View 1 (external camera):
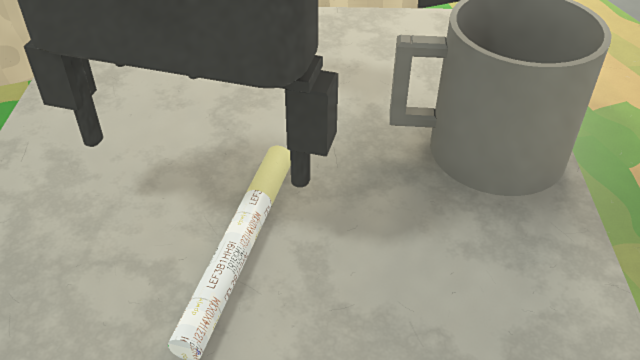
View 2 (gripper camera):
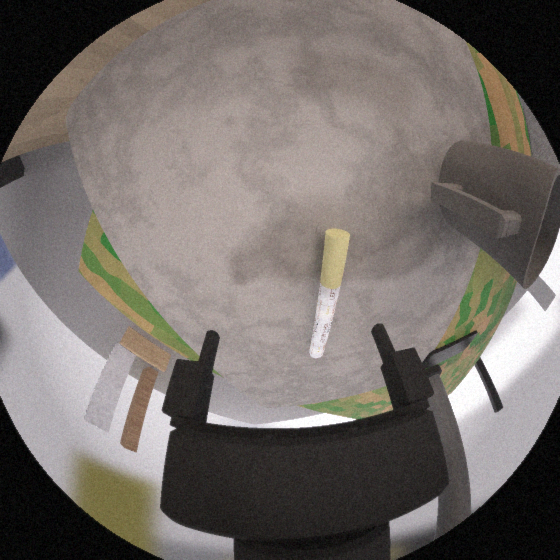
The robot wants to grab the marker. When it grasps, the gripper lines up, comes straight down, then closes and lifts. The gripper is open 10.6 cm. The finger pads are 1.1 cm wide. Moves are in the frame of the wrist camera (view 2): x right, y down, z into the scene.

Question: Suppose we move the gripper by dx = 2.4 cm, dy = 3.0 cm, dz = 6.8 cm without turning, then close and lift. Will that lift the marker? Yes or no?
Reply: Yes

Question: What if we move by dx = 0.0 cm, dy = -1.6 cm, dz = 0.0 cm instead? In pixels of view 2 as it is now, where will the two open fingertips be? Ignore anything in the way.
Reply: [218, 311] and [372, 305]

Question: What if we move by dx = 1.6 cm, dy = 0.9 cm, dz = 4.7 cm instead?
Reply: [253, 330] and [363, 324]

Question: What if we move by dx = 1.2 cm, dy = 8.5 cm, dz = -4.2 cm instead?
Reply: [235, 465] and [388, 448]

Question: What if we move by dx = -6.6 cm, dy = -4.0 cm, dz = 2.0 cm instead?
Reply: [157, 276] and [278, 271]

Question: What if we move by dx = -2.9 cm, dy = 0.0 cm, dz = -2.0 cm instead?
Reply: [168, 338] and [342, 339]
